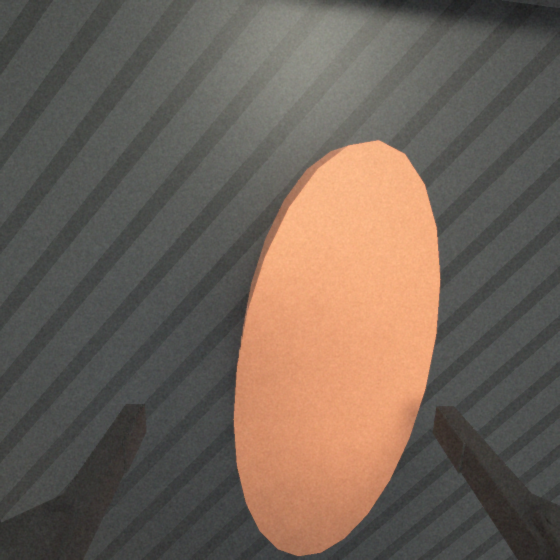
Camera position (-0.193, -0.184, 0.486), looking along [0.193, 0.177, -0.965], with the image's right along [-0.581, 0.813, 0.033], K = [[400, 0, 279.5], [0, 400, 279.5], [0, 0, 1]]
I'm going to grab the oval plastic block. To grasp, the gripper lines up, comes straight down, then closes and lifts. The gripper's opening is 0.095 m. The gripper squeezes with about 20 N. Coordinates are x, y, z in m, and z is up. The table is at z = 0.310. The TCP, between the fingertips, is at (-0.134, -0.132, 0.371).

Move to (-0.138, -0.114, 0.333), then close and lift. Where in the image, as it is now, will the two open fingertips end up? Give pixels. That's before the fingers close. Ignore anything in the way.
(213, 378) and (434, 380)

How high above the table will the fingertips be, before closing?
0.023 m

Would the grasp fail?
No.
